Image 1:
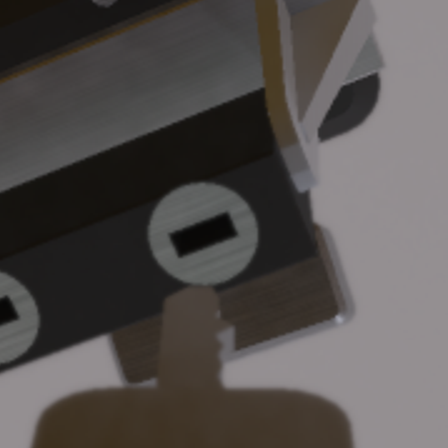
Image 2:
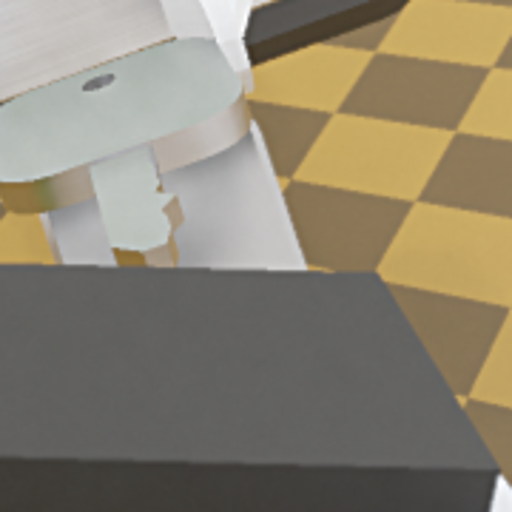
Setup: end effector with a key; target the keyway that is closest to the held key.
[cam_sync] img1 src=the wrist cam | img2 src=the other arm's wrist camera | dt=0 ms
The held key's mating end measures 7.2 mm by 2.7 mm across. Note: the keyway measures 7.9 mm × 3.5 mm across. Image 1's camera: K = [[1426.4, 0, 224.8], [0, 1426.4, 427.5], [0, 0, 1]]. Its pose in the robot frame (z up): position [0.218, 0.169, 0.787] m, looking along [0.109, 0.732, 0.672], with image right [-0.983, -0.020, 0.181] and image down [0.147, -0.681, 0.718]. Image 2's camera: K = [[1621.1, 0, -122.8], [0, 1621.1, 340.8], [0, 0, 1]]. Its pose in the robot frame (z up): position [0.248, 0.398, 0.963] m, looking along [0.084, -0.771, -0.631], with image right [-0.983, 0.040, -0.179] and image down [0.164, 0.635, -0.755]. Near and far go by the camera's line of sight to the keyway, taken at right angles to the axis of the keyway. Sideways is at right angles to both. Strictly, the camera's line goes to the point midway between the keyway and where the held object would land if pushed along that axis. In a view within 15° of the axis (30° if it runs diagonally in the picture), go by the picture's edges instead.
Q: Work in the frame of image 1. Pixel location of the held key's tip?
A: [201, 298]
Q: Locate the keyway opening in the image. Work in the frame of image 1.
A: [203, 234]
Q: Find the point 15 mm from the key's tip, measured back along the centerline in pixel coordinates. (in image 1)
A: [197, 365]
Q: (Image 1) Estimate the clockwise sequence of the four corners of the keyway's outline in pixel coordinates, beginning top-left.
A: [167, 233], [228, 210], [238, 235], [178, 258]
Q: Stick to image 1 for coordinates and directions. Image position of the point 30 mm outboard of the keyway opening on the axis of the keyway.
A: [197, 347]
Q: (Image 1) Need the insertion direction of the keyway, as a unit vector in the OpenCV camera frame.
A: [0.01, -0.50, 0.86]
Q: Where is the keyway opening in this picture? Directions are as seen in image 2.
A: [191, 368]
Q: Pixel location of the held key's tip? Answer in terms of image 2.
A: [159, 261]
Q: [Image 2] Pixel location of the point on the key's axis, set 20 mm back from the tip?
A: [130, 176]
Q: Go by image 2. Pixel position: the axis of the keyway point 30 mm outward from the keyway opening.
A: [137, 207]
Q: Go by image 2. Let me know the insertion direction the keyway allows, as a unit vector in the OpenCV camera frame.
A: [-0.02, 0.45, -0.89]
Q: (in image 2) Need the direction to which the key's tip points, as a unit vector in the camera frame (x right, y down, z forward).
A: [-0.02, 0.45, -0.89]
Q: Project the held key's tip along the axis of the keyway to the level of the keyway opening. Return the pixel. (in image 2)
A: [211, 413]
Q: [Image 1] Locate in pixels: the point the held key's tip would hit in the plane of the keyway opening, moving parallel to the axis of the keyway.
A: [205, 203]
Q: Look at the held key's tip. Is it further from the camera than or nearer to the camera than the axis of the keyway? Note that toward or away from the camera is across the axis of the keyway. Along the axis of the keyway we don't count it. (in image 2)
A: Further
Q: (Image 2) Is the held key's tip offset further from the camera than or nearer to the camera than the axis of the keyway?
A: Further
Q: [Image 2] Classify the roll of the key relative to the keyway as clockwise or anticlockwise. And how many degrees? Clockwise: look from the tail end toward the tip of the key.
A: 22° clockwise
